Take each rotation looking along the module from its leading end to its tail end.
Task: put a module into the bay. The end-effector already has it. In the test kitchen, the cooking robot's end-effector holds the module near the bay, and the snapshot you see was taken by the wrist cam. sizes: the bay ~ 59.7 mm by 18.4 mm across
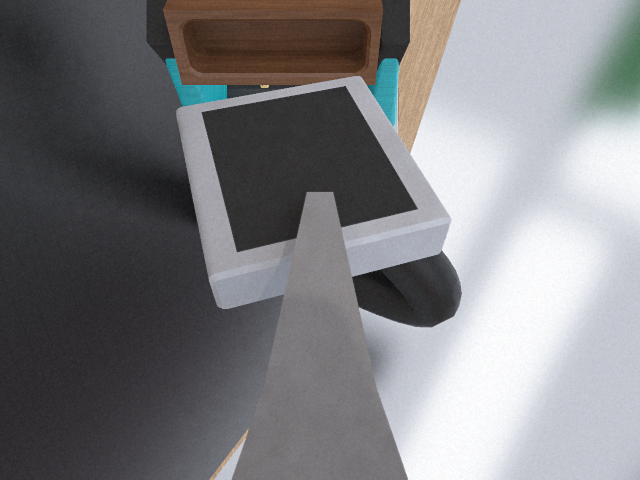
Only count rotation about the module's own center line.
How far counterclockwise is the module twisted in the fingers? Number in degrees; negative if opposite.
0
